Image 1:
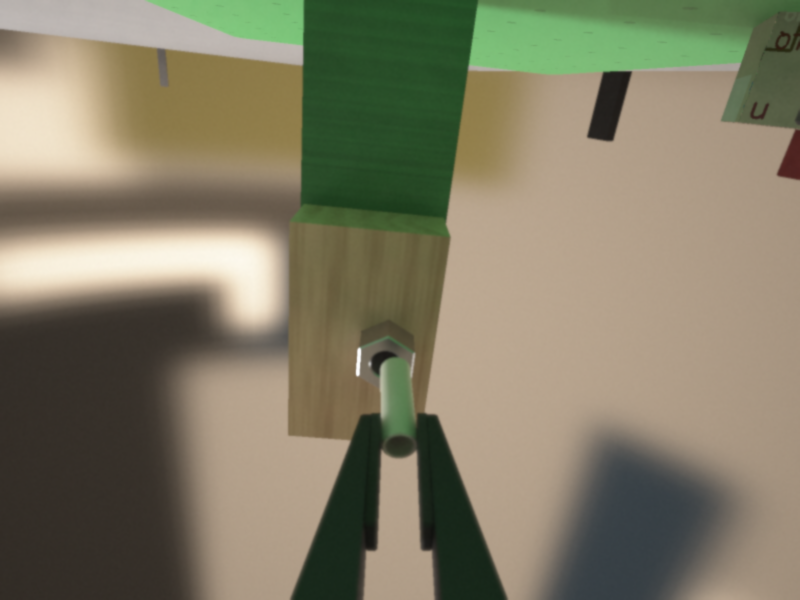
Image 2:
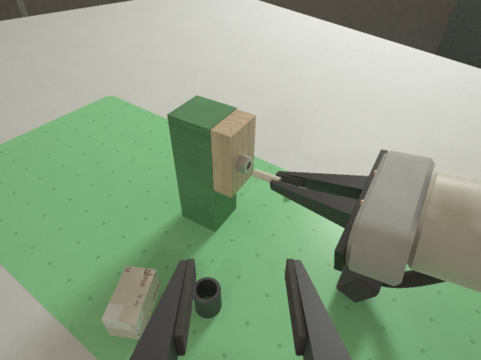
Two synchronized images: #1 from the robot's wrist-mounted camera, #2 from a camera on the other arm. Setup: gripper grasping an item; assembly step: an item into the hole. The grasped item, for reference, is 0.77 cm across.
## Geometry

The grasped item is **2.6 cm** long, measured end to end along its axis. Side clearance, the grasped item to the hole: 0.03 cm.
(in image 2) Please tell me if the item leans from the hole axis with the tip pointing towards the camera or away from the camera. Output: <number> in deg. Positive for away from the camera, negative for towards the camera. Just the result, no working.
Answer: 5

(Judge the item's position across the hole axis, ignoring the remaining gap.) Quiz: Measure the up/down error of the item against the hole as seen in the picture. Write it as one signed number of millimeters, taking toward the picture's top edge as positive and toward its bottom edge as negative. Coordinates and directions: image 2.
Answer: -4 mm

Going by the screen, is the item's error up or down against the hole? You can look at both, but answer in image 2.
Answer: The error is down on the screen.
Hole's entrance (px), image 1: (385, 364)
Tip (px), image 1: (395, 369)
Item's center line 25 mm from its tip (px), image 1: (399, 442)
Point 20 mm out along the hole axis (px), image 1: (383, 409)
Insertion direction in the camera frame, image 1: [0.00, -0.41, 0.91]
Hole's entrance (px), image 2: (248, 165)
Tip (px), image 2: (254, 172)
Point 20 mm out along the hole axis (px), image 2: (268, 173)
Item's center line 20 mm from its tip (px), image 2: (273, 179)
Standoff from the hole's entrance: 7 mm
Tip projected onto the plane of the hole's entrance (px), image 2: (247, 170)
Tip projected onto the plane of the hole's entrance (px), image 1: (395, 354)
